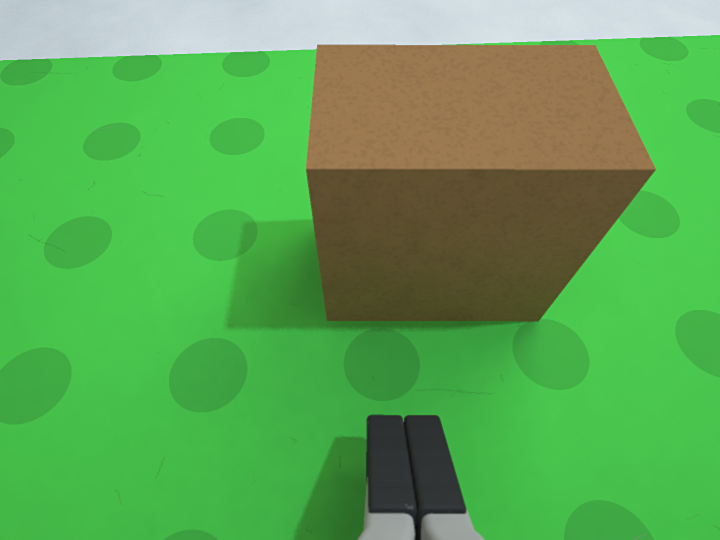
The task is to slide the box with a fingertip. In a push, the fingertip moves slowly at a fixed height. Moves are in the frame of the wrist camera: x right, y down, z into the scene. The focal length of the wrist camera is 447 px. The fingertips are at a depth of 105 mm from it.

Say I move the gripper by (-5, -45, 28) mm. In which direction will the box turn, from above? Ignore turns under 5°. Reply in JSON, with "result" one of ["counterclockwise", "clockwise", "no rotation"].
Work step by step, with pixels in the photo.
The push goes from (402, 444) to (377, 256).
In the photo, it goes mostly up.
The center of mass is at (442, 201). Projected to the push's height, it's at (432, 244).
The push's line passes left of the center of mass.
Pushing up, left of the center of mass, turns it clockwise.
Answer: {"result": "clockwise"}

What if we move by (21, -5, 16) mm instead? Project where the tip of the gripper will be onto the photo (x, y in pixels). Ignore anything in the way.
(473, 401)

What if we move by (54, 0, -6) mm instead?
(649, 455)

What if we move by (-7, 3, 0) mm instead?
(370, 458)
